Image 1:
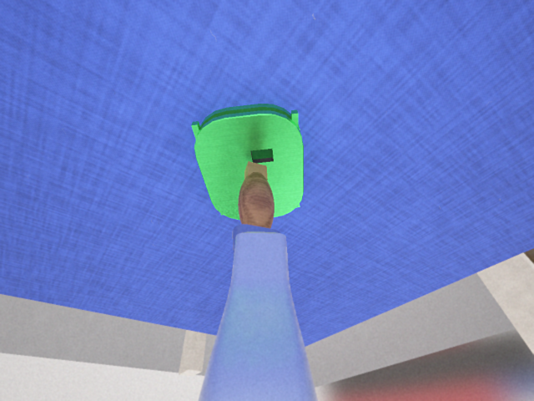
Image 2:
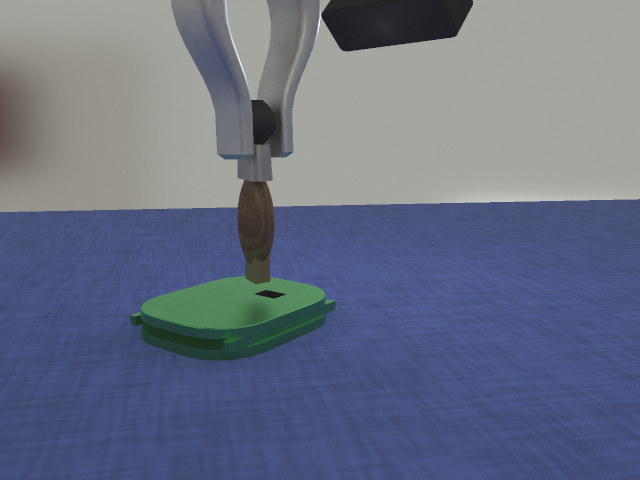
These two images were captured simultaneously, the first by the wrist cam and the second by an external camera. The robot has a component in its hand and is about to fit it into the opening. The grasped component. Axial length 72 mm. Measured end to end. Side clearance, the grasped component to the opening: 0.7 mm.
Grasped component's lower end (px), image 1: (255, 168)
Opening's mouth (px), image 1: (262, 156)
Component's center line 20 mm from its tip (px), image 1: (256, 195)
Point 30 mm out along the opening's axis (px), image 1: (264, 195)
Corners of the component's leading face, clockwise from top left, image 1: (248, 161), (266, 165), (262, 174), (245, 170)
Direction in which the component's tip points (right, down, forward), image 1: [-0.05, -0.72, 0.70]
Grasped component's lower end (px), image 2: (257, 280)
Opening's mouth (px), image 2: (270, 294)
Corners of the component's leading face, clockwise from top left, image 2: (245, 278), (260, 276), (269, 281), (255, 284)
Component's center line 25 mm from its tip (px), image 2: (255, 220)
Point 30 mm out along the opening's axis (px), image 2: (269, 221)
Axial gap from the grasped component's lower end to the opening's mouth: 6 mm
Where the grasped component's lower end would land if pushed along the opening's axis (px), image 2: (257, 294)
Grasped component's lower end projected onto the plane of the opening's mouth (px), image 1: (255, 161)
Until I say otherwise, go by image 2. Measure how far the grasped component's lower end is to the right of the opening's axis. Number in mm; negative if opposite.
-5
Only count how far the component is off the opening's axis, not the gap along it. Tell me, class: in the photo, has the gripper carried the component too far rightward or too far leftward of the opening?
It has carried it too far leftward.
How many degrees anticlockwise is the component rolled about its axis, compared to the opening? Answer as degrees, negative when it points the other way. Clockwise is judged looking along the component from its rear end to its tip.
-25
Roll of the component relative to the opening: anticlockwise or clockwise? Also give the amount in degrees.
25° clockwise
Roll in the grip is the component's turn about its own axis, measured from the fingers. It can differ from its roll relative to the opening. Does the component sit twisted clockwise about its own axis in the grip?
Yes
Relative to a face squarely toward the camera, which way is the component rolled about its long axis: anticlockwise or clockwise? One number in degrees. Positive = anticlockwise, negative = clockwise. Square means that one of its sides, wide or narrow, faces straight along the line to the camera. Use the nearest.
+24
